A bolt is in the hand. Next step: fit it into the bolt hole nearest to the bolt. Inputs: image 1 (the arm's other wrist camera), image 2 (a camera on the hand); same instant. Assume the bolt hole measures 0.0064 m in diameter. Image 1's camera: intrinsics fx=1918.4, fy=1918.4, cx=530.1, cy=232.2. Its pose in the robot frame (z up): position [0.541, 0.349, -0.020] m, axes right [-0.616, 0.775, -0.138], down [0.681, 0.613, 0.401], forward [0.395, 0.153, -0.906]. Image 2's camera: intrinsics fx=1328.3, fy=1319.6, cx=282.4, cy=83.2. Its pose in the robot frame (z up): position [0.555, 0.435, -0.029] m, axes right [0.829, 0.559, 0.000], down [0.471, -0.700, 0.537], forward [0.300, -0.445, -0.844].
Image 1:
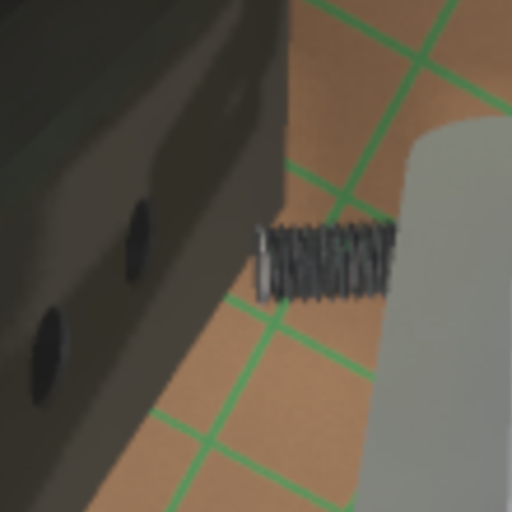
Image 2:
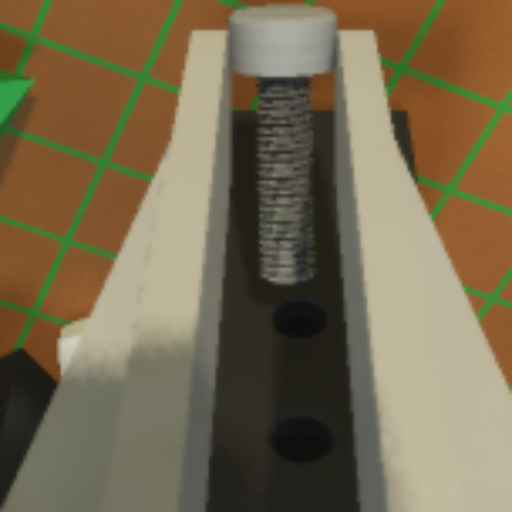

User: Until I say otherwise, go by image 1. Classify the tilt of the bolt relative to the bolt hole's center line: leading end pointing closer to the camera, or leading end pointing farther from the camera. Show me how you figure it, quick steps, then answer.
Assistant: If it were straight, the bolt would be seen about 77° from end-on
It's seen about 95° from end-on
Its back end leans 95 - 77 = 18° farther from the camera, so its leading end points closer to the camera
So: closer

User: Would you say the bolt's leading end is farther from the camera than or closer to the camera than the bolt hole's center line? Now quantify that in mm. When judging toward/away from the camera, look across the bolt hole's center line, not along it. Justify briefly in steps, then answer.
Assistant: Image 1: leading end at [256, 265], bolt hole at [141, 242]
Image 2: leading end at [287, 274], bolt hole at [299, 316]
Let g be the gap along the axis, d the offset away from image 1's camera, and s the offset downward in image 1
s ≈ 0.6 mm
In image 1 it looks 8.2 mm out along the axis: 0.96 g + 0.29 d = 8.2
In image 2 it looks -1.3 mm across the axis (right is positive): 0.43 d + 0.9 s = -1.3
Solving: g = 9.8 mm, d = -4.3 mm
So: 4.3 mm closer

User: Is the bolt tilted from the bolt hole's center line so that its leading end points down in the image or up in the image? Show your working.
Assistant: Leading end at [256, 265]
10 mm back along its center line: [396, 258]
If it were straight, that would be at [395, 283]
The difference has a component of 25.3 px up in the image
At about 14.06 px/mm, that's 25.3 / 14.06 = 1.8 mm
Its back end leans asin(1.8 / 10) = 10° that way, so its leading end points down in the image
So: down
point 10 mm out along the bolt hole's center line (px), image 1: [273, 259]
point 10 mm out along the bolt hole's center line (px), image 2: [300, 249]
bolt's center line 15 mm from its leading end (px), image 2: [285, 141]
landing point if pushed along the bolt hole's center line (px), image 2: [287, 341]
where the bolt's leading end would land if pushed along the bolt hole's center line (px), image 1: [122, 247]

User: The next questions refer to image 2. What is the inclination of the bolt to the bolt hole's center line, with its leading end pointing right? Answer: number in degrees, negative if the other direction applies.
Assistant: 1

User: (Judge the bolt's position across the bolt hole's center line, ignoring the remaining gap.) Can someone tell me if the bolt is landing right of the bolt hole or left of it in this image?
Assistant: It's landing left of it.

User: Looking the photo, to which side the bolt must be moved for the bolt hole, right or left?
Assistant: Right
